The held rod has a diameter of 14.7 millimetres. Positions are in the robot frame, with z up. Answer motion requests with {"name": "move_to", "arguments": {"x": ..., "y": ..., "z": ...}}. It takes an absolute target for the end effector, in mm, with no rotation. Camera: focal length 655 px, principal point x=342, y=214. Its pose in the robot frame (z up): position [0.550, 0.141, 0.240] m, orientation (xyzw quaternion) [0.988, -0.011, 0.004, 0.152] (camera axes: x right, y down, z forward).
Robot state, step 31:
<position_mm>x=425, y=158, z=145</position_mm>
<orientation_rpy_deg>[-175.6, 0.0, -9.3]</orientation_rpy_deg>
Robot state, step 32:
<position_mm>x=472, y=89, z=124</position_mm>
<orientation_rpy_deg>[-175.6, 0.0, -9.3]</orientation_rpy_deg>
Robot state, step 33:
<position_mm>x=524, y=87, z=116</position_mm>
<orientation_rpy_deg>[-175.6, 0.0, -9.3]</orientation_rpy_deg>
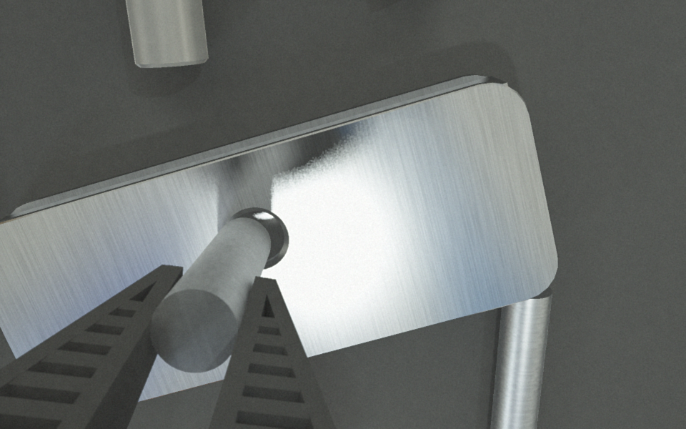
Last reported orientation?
[-175.6, 0.0, -9.3]
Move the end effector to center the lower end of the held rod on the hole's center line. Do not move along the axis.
{"name": "move_to", "arguments": {"x": 527, "y": 88, "z": 116}}
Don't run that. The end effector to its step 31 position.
{"name": "move_to", "arguments": {"x": 425, "y": 158, "z": 145}}
